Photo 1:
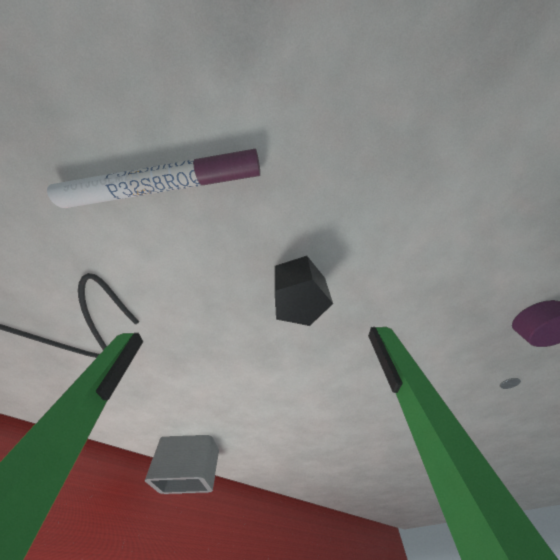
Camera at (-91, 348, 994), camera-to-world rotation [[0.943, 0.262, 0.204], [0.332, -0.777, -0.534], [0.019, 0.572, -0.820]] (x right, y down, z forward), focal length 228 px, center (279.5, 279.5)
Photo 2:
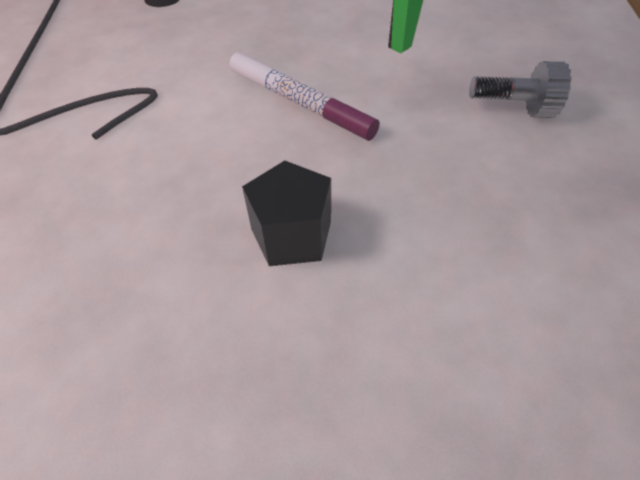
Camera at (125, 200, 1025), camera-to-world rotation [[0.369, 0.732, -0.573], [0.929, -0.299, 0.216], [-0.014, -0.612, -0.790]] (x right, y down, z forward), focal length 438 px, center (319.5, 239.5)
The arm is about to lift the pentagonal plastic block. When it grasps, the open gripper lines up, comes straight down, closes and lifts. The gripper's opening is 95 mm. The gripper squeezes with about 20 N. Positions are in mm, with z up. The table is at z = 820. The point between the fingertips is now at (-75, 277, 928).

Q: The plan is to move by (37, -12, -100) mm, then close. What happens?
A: It slips out as the fingers close.

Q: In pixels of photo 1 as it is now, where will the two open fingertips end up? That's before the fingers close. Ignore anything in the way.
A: (246, 262) and (359, 260)

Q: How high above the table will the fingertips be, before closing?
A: 8 mm

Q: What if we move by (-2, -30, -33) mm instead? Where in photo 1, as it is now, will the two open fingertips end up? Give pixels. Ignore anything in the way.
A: (164, 325) and (321, 322)

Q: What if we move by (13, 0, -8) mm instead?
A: (180, 328) and (386, 323)

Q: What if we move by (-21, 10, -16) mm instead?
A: (107, 281) and (326, 276)

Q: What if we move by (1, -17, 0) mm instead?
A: (144, 360) and (351, 355)
